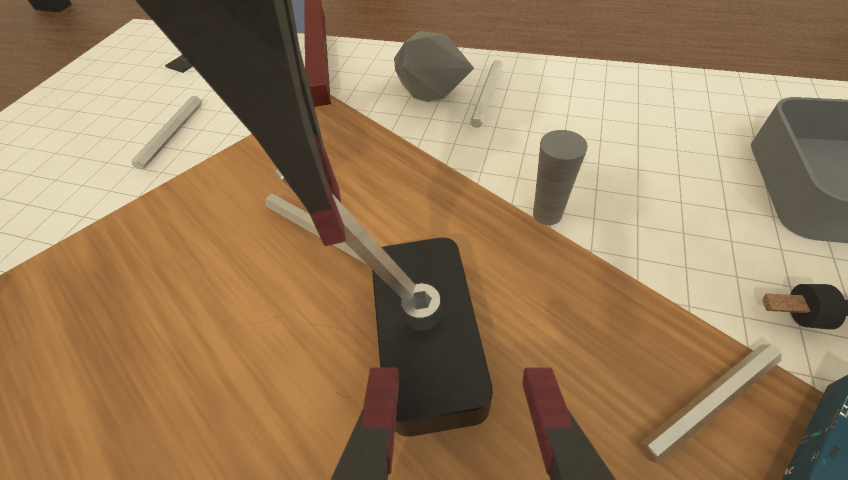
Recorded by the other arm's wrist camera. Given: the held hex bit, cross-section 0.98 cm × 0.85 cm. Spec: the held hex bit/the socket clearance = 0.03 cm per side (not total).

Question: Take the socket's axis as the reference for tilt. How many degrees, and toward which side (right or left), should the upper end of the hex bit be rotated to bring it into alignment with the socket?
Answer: 20° to the right
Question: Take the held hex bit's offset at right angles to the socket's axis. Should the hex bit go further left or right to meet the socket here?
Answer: right
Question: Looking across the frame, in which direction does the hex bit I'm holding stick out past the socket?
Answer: To the left.
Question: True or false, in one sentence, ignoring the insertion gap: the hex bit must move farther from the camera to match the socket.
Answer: False, it must not move farther from the camera.
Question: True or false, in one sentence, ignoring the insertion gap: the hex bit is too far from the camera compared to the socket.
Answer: True, it is too far from the camera.
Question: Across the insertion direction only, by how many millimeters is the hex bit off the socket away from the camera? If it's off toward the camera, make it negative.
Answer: +2.9 mm
